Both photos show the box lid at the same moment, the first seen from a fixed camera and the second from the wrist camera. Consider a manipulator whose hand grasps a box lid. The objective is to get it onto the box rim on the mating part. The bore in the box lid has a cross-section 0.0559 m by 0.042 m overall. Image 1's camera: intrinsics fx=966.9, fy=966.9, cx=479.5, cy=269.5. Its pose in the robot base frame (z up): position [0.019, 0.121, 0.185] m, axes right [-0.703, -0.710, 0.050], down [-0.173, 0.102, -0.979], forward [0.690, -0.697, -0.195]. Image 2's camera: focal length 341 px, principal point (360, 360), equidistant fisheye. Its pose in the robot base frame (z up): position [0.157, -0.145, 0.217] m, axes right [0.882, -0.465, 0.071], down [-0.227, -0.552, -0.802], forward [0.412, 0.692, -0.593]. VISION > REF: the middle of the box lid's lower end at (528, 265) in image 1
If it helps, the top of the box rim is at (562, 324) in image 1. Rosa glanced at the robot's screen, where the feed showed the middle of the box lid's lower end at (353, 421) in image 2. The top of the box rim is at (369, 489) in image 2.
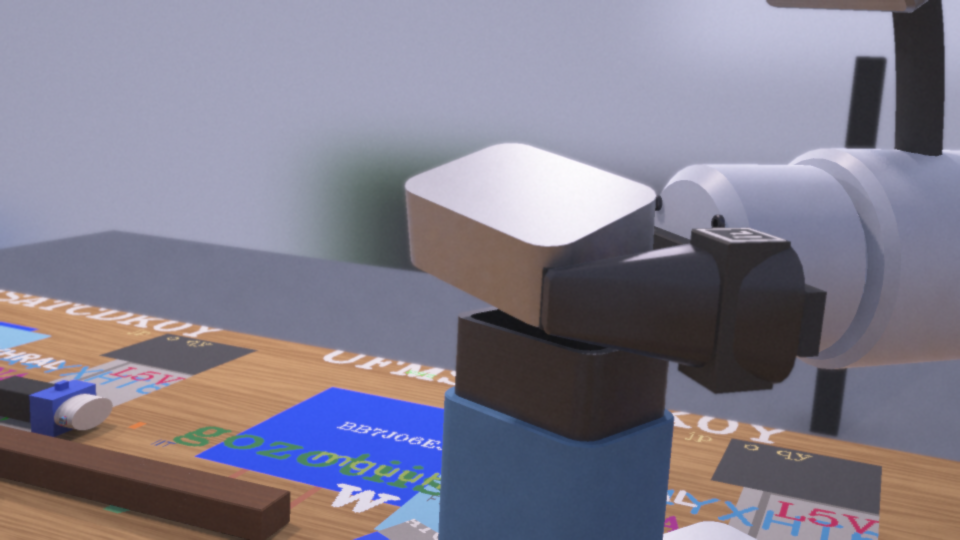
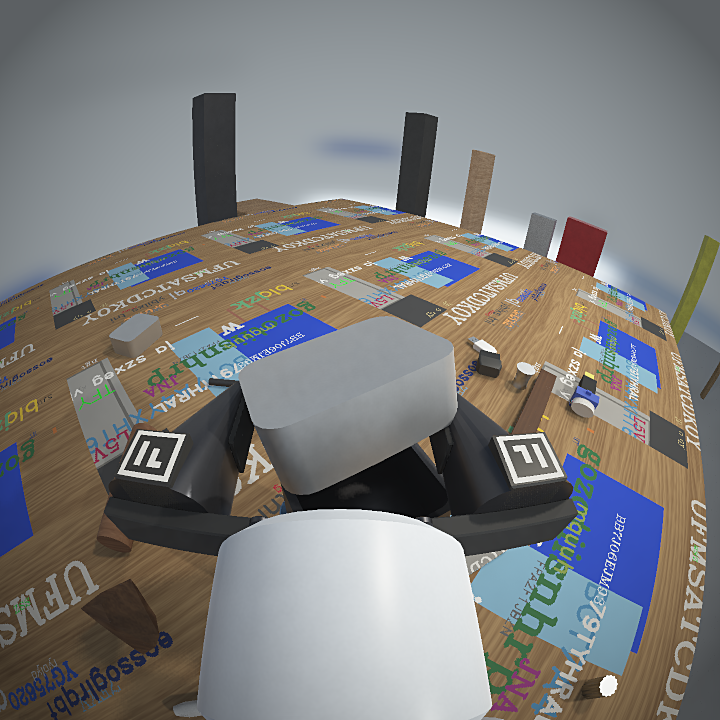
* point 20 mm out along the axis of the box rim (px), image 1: (567, 257)
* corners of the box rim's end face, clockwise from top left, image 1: (449, 314), (539, 297), (680, 334), (591, 357)
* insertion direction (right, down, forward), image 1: [-0.05, 0.98, 0.20]
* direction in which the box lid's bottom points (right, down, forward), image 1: [0.04, 0.88, 0.48]
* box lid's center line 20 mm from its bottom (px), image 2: (340, 369)
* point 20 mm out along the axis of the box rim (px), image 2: (376, 455)
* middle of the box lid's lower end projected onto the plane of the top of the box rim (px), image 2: (350, 456)
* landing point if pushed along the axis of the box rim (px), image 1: (524, 331)
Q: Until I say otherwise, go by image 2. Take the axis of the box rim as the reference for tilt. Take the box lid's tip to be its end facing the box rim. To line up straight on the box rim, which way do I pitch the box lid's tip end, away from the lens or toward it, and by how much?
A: Away from the lens, 8°
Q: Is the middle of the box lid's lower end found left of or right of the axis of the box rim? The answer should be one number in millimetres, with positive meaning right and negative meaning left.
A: -8.3
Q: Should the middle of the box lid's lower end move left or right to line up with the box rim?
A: right
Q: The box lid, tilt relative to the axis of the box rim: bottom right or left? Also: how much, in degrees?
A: right, 16 deg
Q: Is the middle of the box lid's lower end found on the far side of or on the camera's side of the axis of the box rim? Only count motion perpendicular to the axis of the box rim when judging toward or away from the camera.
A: far side
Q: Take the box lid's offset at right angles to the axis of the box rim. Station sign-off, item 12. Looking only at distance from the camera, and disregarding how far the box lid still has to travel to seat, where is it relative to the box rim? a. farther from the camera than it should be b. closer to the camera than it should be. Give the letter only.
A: a
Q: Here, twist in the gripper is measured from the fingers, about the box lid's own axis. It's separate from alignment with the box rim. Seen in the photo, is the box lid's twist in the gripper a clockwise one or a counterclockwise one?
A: It's a counterclockwise twist.
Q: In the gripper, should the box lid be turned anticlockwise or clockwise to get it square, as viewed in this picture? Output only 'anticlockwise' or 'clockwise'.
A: clockwise
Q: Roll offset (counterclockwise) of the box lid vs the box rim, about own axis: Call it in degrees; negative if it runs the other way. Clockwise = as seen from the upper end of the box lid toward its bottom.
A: -1
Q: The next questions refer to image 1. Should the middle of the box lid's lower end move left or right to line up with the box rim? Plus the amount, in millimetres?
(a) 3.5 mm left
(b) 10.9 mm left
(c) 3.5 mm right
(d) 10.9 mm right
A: d
